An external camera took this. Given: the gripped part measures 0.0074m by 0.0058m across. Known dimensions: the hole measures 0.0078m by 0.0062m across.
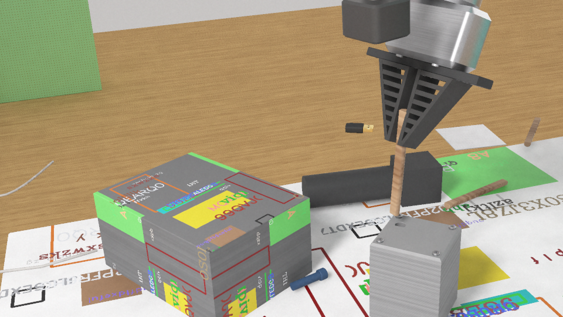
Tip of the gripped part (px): (394, 213)
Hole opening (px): (400, 224)
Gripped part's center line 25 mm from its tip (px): (397, 183)
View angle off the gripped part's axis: 60°
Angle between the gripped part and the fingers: 23°
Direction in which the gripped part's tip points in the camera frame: [-0.01, 0.90, 0.43]
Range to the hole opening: 51.9 cm
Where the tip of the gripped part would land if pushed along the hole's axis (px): (394, 224)

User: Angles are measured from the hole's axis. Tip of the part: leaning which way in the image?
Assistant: Left

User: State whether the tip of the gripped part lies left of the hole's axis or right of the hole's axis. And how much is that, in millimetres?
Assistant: Left, 4.5 mm

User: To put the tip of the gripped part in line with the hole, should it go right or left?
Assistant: Right

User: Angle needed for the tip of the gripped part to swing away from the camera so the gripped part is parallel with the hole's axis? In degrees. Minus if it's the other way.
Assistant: -1

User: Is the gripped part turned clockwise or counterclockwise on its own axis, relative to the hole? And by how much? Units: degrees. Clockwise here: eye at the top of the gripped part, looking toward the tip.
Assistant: Can't tell exactly from this view: somewhere between 48° clockwise and 2° clockwise. A closer look or another angle would help.

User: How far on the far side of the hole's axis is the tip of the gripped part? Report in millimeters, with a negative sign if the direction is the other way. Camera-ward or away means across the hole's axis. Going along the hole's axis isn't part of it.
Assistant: 0.6

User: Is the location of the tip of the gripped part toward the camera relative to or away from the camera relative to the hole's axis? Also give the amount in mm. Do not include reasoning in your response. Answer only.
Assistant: Away, 0.6 mm
